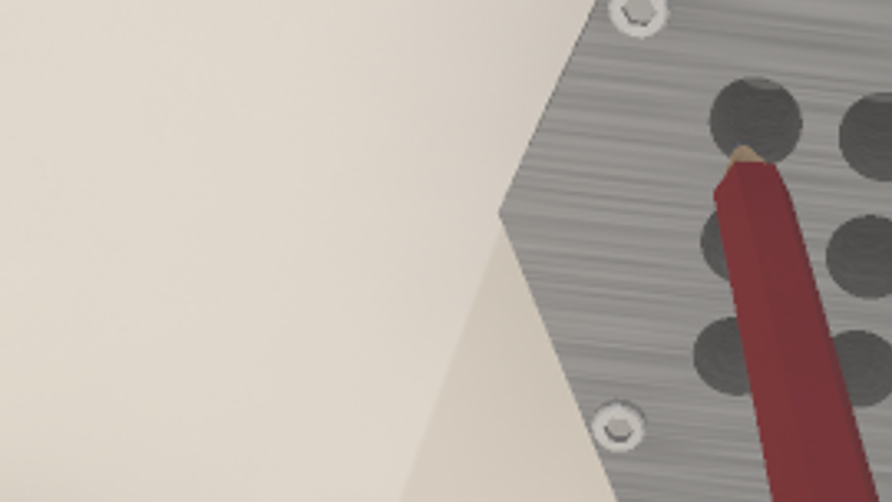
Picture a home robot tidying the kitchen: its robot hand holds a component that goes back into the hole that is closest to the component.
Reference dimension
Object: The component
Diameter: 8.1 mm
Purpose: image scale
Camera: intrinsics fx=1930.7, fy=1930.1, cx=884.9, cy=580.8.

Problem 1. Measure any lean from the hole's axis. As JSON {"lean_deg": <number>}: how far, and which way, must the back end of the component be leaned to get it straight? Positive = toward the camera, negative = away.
{"lean_deg": -3}
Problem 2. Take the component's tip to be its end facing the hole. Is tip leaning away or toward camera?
away
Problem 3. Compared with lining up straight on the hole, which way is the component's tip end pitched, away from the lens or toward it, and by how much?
Away from the lens, 3°
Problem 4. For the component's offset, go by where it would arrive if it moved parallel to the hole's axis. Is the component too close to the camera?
No.
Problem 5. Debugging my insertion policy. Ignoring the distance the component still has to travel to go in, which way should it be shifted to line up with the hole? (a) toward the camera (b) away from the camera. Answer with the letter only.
a
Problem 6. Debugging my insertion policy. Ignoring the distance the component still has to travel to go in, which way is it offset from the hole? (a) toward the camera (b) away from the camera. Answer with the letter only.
b
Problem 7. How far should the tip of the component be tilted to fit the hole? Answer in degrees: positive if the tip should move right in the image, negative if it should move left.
+8°
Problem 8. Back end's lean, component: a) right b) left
a
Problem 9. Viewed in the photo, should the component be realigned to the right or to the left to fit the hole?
Right
